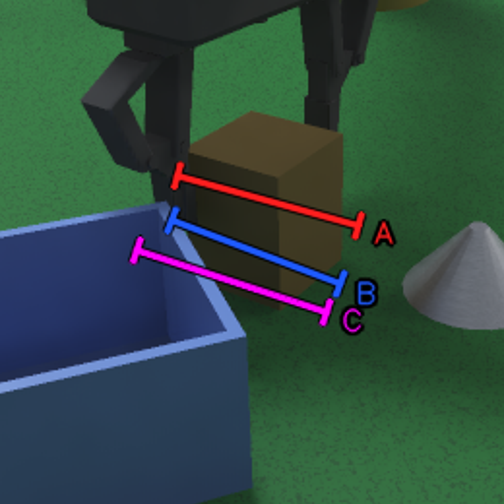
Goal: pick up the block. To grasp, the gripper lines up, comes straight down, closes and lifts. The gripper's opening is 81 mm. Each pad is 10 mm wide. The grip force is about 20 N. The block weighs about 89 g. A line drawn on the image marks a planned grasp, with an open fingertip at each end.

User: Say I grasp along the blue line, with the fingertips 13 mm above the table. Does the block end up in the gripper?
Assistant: Yes
